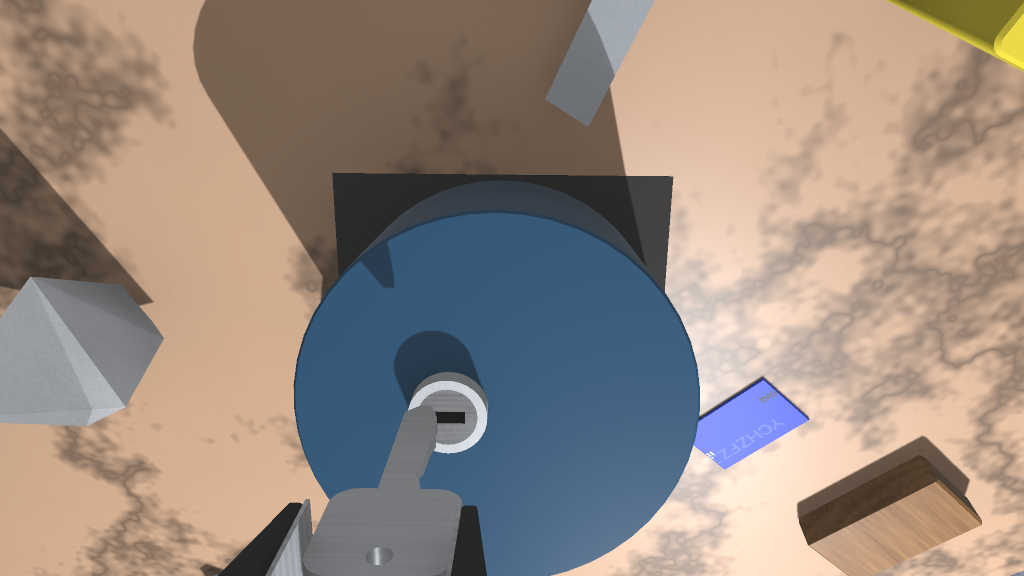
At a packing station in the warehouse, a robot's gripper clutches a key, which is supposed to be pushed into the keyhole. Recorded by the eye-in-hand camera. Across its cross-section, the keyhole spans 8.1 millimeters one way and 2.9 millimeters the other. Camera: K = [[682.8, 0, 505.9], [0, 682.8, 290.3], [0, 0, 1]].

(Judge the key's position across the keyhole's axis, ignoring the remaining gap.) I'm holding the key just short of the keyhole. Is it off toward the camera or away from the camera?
It's off toward the camera.
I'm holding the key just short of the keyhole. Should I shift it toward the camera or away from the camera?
I should shift it away from the camera.
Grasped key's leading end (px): (425, 411)
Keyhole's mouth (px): (447, 417)
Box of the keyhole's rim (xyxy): [429, 411, 465, 423]
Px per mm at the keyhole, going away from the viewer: 4.0
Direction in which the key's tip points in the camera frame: [0.02, -0.28, 0.96]
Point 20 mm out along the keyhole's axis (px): (437, 462)
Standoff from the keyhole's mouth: 7.3 mm
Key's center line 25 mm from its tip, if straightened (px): (407, 472)
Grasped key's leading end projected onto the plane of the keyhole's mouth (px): (429, 397)
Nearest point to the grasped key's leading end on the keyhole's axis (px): (444, 432)
